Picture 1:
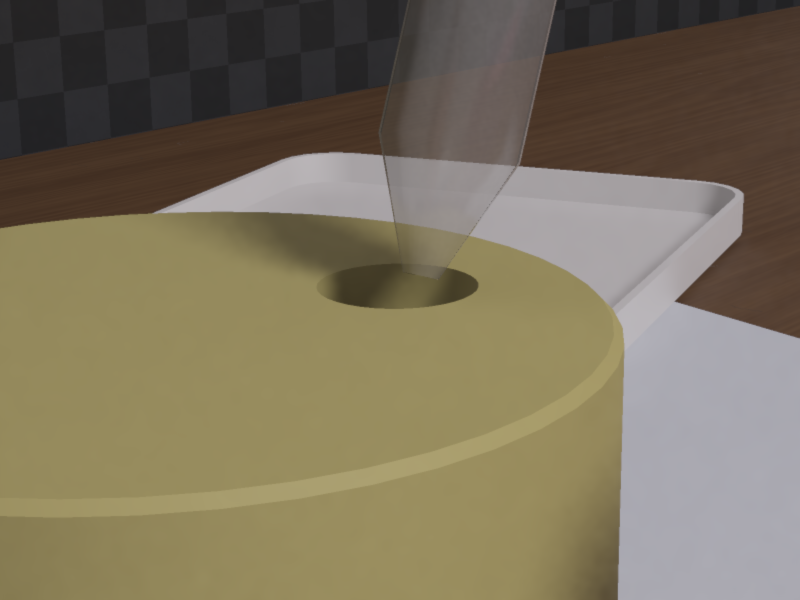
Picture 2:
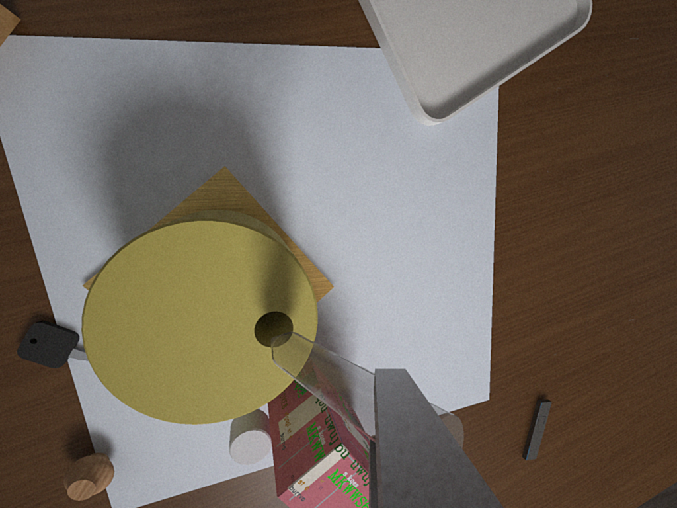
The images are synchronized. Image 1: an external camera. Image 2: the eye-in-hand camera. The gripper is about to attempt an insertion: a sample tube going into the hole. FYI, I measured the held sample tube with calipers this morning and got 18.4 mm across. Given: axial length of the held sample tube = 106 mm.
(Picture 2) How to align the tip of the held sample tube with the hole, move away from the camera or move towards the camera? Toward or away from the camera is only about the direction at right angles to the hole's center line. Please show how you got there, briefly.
Picture 2: tip at (274, 341), hole at (274, 329)
Picture 1: tip at (420, 275), hole at (397, 285)
Let g be the gap along the axis, d the offset away from picture 2's camera, and s the offset to the right in picture 2
s ≈ -0.9 mm
In picture 2 it looks 6.0 mm out along the axis: 0.42 g + 0.91 d + 0.01 s = 6.0
In picture 1 it looks 1.1 mm out along the axis: 0.96 g - 0.21 d + 0.18 s = 1.1
Solving: g = 2.5 mm, d = 5.4 mm
So: towards

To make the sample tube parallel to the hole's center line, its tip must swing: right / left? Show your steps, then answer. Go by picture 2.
Tip at (274, 341)
50 mm back along its center line: (326, 374)
If it were straight, that would be at (285, 399)
The difference has a component of 45.6 px right
At about 2.54 px/mm, that's 45.6 / 2.54 = 18.0 mm
Its rear end leans asin(18.0 / 50) = 21° that way, so its tip points left
So: right

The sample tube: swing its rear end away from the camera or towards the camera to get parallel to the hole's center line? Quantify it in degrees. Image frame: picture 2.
away, 4 deg
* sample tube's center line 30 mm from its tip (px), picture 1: (472, 44)
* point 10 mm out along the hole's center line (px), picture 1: (396, 210)
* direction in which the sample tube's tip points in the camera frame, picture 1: [-0.22, 0.98, -0.01]
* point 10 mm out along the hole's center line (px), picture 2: (275, 337)
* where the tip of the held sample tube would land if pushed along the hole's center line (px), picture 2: (274, 338)
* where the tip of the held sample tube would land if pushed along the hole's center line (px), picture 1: (420, 295)

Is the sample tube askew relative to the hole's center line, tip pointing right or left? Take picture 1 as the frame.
left

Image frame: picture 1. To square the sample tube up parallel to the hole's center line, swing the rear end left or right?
left
